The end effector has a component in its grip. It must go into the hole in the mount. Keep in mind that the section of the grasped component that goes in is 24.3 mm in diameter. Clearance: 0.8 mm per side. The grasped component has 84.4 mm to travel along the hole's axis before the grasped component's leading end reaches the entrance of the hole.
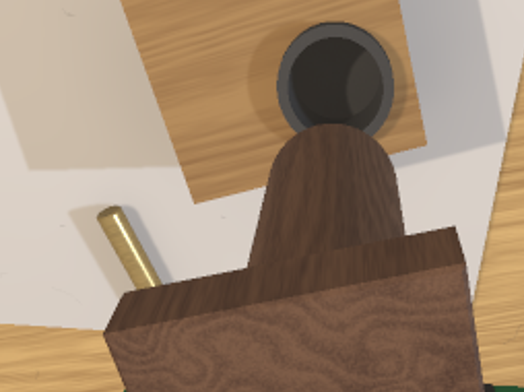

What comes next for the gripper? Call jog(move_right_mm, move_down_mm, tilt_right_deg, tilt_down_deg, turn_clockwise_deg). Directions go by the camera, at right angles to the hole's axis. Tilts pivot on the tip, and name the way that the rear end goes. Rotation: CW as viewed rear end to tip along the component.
jog(-0.3, 0.0, 0, 0, 0)
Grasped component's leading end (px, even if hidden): [333, 188]
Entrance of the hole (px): [335, 89]
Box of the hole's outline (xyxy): [287, 37, 383, 138]
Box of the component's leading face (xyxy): [276, 129, 390, 243]
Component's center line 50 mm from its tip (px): [328, 300]
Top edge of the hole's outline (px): [334, 37]
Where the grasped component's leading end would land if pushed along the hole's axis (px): [336, 89]
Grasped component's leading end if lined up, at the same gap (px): [331, 188]
